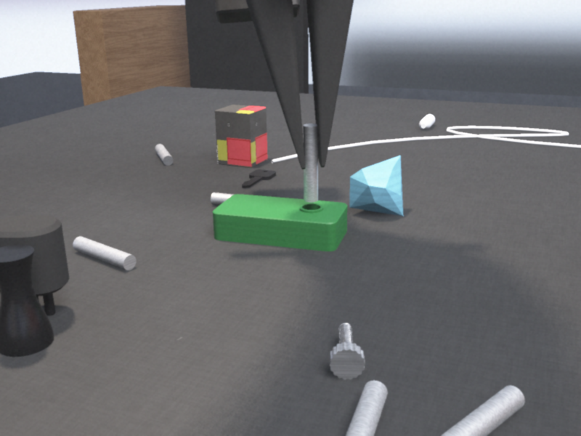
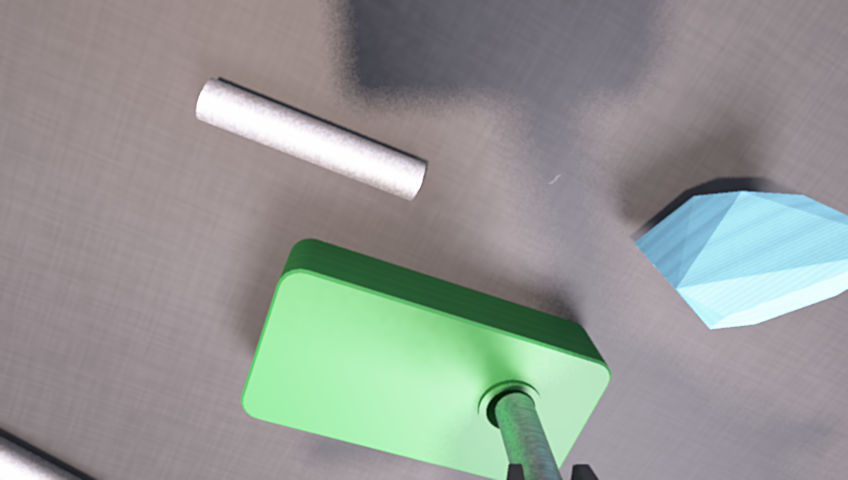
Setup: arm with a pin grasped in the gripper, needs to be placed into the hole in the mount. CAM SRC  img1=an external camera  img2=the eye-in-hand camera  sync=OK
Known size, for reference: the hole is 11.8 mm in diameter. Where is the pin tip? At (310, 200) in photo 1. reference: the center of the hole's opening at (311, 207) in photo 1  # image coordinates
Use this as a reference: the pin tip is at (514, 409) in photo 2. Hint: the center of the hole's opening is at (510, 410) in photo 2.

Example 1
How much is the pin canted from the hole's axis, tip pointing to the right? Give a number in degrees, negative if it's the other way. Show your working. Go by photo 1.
Tip at (310, 200)
30 mm back along its center line: (310, 153)
If it were straight, that would be at (310, 153)
The difference has a component of 0.0 px to the left
At about 1.62 px/mm, that's 0.0 / 1.62 = 0.0 mm
Its tail end leans asin(0.0 / 30) = 0° that way
Answer: 0
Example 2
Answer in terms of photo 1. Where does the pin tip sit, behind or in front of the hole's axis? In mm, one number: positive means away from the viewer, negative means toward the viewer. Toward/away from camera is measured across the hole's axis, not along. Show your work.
Photo 1: tip at (310, 200), hole at (311, 207)
Photo 2: tip at (514, 409), hole at (510, 410)
Let g be the gap along the axis, d the offset away from photo 1's camera, and s the offset to the right in photo 1
s ≈ -0.2 mm
In photo 1 it looks 4.4 mm out along the axis: 0.94 g + 0.33 d = 4.4
In photo 2 it looks 0.2 mm out along the axis: 0.64 g - 0.7 d + 0.3 s = 0.2
Solving: g = 3.6 mm, d = 3.0 mm
Answer: 3.0
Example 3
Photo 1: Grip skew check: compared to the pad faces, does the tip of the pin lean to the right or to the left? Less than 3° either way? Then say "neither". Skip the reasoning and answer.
left
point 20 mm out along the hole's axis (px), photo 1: (311, 176)
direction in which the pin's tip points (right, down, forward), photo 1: [0.01, 0.94, 0.34]
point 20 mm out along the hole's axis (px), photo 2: (530, 473)
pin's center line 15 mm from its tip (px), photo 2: (530, 457)
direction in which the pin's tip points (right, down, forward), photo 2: [-0.06, -0.37, 0.93]
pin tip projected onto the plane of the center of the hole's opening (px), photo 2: (511, 399)
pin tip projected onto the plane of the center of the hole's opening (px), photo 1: (310, 205)
